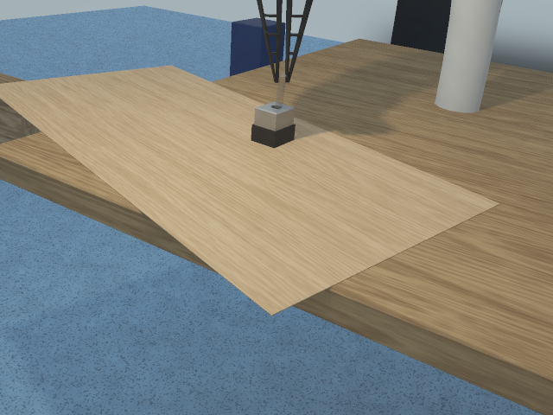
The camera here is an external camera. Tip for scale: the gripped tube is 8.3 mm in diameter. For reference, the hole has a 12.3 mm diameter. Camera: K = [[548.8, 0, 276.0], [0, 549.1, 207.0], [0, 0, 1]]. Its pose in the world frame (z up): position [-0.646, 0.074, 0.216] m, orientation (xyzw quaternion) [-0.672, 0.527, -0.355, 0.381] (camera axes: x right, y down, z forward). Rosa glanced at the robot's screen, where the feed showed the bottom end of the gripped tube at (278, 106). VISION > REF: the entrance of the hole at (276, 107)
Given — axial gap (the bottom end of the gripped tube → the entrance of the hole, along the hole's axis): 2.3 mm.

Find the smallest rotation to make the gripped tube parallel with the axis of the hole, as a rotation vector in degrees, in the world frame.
[-4, 11, 0]
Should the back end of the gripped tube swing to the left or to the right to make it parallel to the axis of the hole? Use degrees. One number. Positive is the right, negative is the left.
-2.6
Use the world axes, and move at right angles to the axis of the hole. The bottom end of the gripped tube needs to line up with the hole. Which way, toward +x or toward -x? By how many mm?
Unclear from this view: somewhere between 0.0 mm and 14.0 mm +x. I'd look again from closer, or from another side.
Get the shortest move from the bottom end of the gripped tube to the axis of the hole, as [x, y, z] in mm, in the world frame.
[4.3, 3.2, 0.0]
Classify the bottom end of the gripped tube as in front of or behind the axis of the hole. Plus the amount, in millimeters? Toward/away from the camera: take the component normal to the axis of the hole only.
Hard to tell from this view: probably between 15.0 mm in front and 1.0 mm behind. A closer look or another angle would help.
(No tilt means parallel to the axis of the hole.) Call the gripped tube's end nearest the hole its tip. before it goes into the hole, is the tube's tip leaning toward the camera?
no
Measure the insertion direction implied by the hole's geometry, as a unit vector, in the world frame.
[0.00, 0.00, -1.00]
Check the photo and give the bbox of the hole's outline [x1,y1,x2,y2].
[270, 105, 281, 108]
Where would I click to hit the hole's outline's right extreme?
(281, 107)
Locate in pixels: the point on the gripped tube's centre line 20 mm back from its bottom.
(280, 89)
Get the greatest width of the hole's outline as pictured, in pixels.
11 px
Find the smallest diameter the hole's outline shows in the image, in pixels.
3 px
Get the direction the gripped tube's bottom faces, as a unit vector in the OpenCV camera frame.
[-0.11, 0.78, 0.62]
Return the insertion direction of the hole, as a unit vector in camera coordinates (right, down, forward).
[-0.08, 0.89, 0.46]
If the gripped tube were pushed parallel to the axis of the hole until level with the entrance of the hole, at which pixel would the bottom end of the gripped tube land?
(278, 108)
